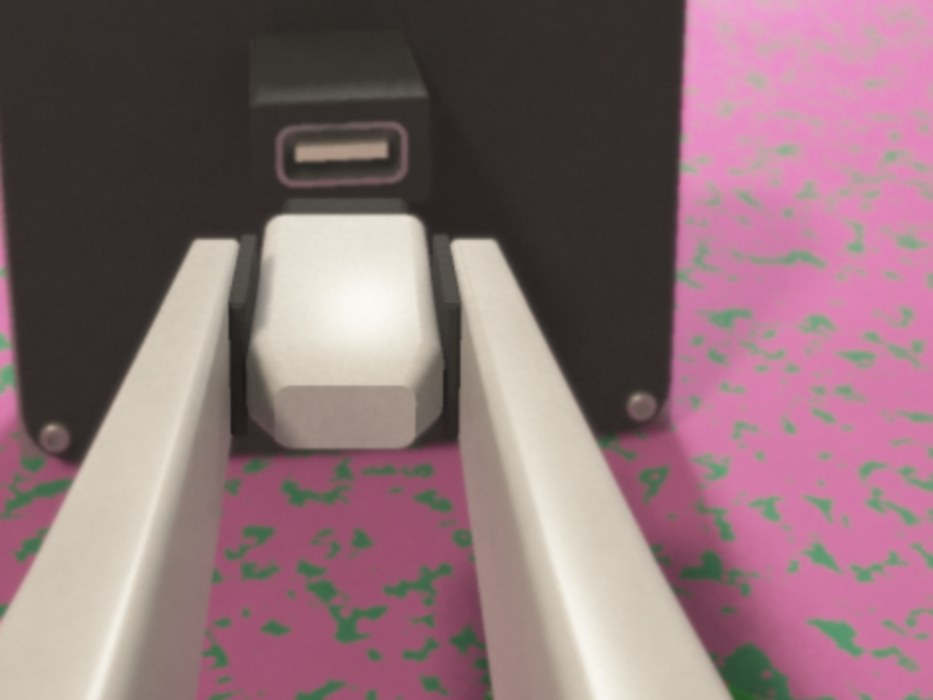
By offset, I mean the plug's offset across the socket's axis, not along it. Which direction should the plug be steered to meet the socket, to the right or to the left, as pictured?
It should be steered to the right.
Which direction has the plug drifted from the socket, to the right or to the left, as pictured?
It has drifted to the left.
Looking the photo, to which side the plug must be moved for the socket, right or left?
Right
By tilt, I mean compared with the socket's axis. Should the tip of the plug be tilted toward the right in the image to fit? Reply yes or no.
no
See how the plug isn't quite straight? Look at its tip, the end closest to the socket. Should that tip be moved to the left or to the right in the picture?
Left
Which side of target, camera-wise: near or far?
Far.
